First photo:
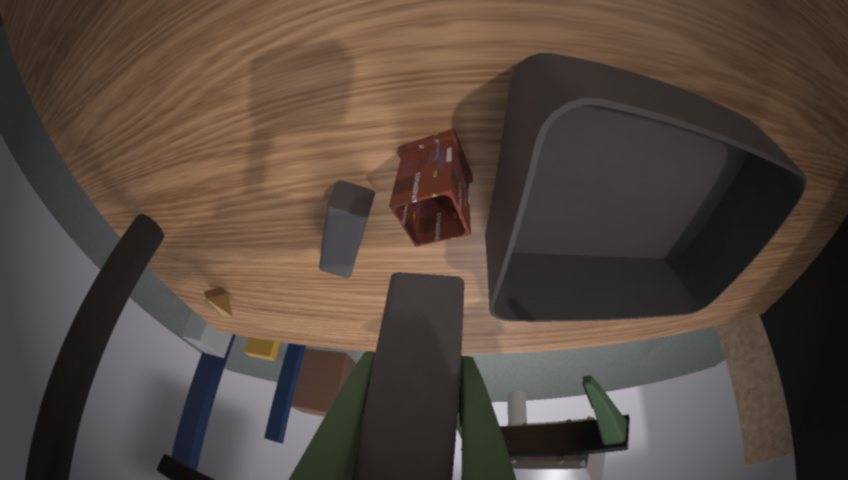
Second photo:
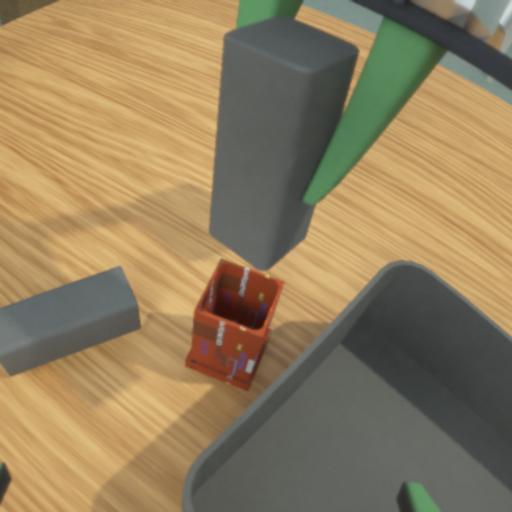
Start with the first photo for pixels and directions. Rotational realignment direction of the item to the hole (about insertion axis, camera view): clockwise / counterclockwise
counterclockwise
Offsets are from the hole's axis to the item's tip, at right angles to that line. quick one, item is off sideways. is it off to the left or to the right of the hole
to the right
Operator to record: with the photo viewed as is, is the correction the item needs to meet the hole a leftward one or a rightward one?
Leftward
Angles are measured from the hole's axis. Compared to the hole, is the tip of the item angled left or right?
Right.
